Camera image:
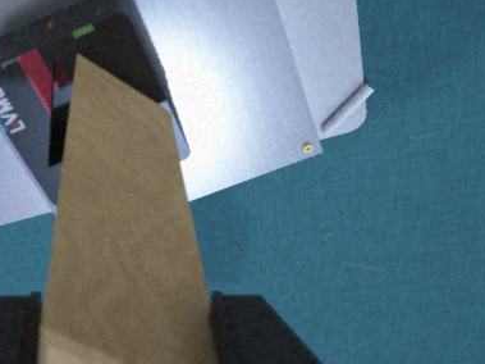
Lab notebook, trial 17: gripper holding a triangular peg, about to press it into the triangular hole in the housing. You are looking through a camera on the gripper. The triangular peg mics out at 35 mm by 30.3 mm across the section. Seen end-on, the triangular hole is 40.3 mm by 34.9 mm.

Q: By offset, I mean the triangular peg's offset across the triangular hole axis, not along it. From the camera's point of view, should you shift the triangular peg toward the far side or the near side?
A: The far side
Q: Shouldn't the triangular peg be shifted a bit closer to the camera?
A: No
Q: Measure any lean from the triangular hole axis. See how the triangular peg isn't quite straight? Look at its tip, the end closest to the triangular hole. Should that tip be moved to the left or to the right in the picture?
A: Left
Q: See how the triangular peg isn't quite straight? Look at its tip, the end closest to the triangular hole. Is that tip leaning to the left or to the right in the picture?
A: Right
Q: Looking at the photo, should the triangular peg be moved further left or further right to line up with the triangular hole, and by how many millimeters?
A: Further left, 6.2 mm
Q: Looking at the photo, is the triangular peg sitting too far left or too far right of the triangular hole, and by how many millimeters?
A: Too far right, 6.2 mm
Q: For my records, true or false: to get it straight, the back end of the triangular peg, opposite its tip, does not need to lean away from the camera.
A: True
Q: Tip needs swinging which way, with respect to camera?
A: Away from the camera.
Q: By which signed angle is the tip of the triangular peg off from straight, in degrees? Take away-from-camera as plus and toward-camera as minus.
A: -3°
